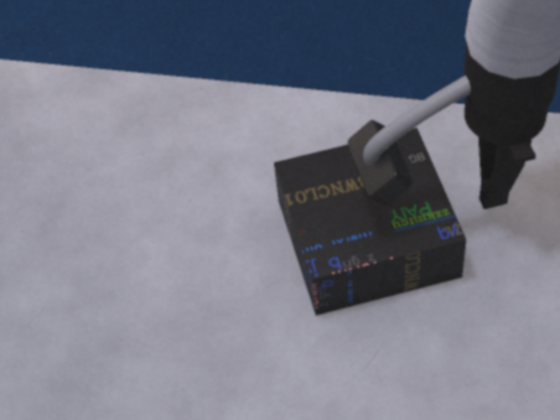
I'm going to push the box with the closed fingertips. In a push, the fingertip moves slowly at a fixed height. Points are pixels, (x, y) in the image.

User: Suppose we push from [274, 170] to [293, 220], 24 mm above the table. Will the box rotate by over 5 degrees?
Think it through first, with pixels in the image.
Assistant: In the image, it goes mostly down.
The center of mass is at [367, 219].
The push's line passes left of the center of mass.
Pushing down, left of the center of mass, turns it counterclockwise.
Answer: Yes.
